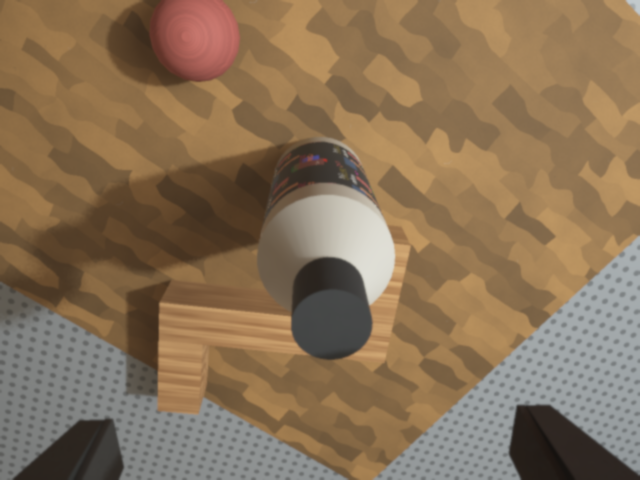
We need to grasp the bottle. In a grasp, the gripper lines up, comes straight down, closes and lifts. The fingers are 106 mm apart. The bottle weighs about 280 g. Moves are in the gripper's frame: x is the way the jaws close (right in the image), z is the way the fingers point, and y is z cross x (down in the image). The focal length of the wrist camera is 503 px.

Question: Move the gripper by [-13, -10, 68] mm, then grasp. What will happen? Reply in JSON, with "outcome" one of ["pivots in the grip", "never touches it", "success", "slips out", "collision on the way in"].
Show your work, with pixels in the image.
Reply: Open fingertips: [140, 288] and [414, 280]
Their height above the table: 147 mm
Way in: clear.
The fingers overlap it by 26 mm from their tips.
Width at the pads: 32 mm
Once gripped, the pads press on it head-on.
Weight: about 280 g
Center of mass: [322, 220], 3 mm horizontally from the middle of where it's gripped
The pads can hold that.
Answer: {"outcome": "success"}

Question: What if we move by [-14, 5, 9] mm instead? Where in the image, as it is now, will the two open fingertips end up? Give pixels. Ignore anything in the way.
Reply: [83, 433] and [450, 420]

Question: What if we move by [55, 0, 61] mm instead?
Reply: [318, 316] and [593, 308]

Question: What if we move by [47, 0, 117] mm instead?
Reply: [299, 255] and [515, 249]
